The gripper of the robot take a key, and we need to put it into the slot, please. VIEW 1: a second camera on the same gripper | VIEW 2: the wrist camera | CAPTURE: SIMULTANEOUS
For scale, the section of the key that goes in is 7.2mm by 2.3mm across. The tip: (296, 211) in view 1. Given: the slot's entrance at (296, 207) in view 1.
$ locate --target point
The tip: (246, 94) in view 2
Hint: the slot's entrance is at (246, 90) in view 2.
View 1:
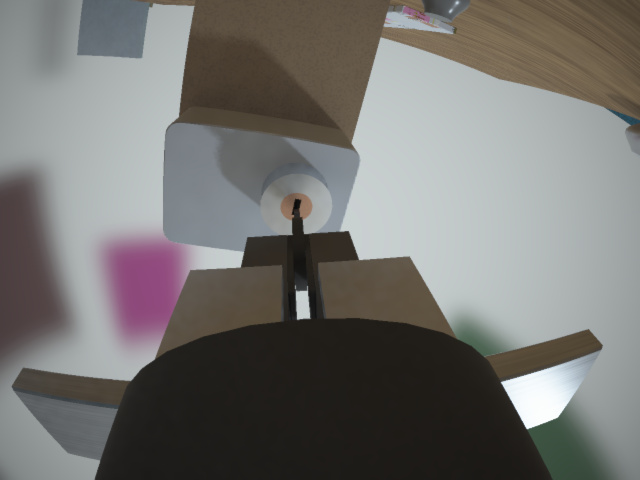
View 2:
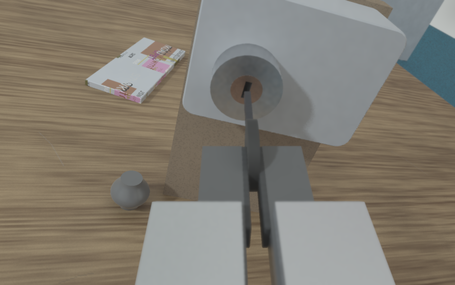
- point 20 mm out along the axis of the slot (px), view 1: (299, 232)
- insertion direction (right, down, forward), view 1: [-0.11, -0.54, 0.84]
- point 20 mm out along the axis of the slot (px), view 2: (247, 116)
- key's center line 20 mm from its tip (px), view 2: (249, 127)
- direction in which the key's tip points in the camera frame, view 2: [0.00, -0.68, 0.73]
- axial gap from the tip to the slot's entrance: 3.8 mm
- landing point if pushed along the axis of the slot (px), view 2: (246, 90)
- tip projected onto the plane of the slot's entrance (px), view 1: (296, 207)
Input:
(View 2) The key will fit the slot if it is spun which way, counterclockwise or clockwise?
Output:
clockwise
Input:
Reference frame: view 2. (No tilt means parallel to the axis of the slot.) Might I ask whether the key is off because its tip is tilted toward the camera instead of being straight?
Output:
Yes
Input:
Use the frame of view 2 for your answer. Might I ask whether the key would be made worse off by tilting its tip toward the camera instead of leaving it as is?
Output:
Yes
